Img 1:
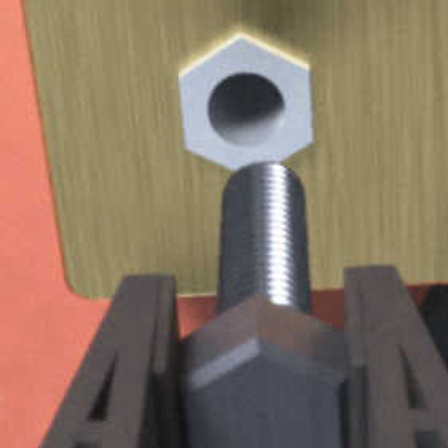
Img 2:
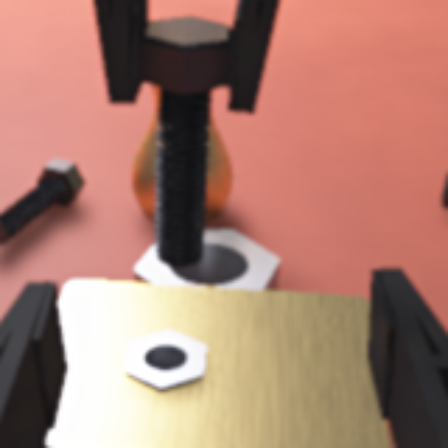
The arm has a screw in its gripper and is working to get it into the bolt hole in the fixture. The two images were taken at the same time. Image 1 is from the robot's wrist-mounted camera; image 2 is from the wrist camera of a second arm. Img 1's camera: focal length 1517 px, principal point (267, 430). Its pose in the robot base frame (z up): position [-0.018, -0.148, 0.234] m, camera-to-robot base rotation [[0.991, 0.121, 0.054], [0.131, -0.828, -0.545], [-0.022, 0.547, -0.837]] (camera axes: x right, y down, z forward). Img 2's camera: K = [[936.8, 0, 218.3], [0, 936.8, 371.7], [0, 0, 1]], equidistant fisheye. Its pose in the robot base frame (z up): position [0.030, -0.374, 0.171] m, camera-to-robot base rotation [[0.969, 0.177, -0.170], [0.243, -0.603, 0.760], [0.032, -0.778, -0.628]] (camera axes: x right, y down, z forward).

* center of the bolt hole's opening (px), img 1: (246, 110)
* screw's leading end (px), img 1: (263, 198)
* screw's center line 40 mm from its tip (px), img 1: (263, 384)
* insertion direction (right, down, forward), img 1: [0.02, -0.55, 0.84]
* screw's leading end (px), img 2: (179, 256)
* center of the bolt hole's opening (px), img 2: (165, 357)
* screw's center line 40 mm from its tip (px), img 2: (186, 67)
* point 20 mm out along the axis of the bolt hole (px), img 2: (165, 279)
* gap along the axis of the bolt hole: 0.0261 m
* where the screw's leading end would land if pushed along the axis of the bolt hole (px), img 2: (178, 360)
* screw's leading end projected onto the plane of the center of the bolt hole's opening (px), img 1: (268, 113)
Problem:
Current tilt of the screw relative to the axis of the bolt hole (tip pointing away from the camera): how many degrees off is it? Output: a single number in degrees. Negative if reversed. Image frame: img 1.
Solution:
-1
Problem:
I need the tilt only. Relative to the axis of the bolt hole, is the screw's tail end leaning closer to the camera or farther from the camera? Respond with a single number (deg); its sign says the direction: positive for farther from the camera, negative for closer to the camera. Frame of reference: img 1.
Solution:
1
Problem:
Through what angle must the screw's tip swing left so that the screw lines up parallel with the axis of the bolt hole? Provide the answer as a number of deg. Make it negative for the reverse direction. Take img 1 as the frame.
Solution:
-1
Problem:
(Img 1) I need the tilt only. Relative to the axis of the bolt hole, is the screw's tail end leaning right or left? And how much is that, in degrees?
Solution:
right, 1°
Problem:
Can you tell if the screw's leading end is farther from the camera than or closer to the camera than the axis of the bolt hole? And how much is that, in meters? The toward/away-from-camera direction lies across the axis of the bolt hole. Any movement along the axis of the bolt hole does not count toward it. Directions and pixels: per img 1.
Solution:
farther, 0.0003 m
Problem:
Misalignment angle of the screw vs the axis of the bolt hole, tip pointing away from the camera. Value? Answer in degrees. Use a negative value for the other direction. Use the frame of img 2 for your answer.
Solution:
1
